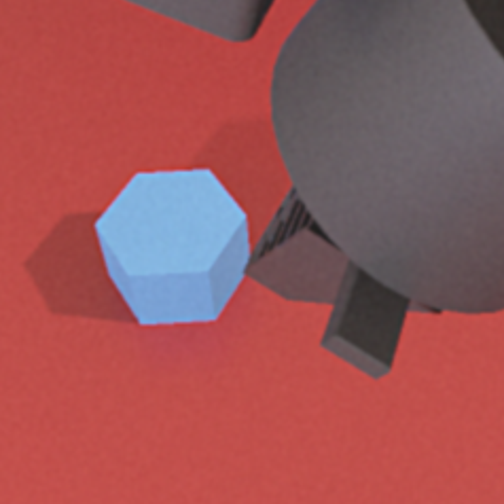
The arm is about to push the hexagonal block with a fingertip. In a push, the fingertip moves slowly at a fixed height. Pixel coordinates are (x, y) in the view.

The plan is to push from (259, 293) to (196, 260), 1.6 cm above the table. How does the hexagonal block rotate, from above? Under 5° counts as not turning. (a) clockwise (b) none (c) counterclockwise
b
